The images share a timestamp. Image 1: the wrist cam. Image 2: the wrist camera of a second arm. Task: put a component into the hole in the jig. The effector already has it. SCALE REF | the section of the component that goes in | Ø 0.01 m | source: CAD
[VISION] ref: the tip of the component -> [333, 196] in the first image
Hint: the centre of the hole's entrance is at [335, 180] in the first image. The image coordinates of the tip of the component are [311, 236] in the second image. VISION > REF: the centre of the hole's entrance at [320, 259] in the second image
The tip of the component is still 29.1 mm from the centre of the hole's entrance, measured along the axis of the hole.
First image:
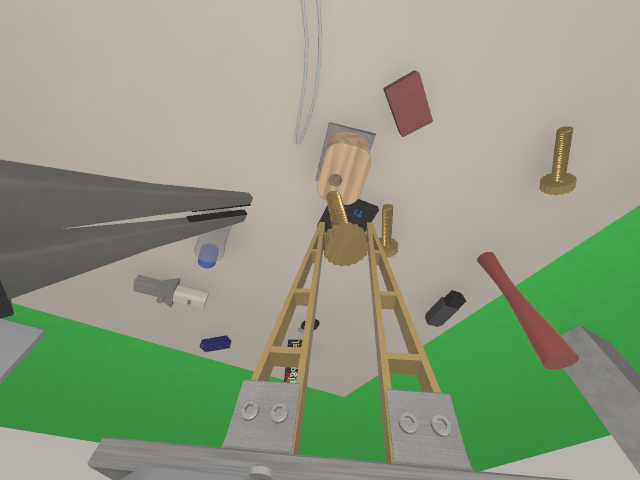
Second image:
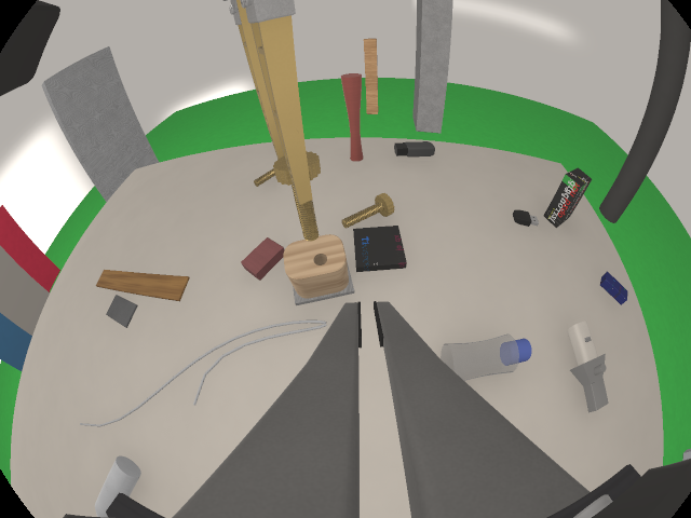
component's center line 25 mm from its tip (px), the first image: [338, 218]
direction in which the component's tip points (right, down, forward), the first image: [-0.09, -0.65, 0.76]
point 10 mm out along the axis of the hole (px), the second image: [318, 251]
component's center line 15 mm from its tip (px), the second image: [307, 217]
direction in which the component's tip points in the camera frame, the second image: [0.05, 0.68, 0.73]
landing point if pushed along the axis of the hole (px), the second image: [318, 260]
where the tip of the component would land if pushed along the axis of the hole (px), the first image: [335, 178]
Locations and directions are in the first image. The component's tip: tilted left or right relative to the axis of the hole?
left
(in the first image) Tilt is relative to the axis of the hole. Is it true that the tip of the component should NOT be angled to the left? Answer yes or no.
yes
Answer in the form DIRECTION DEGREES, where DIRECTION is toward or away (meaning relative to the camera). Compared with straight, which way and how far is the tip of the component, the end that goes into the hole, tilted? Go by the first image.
toward 4
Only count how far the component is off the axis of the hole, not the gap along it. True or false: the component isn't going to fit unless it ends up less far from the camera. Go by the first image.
False
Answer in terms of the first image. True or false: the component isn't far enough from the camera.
True
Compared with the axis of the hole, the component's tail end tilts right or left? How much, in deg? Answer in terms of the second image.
3° right
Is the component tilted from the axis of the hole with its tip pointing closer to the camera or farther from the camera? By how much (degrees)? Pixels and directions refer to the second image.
11° closer
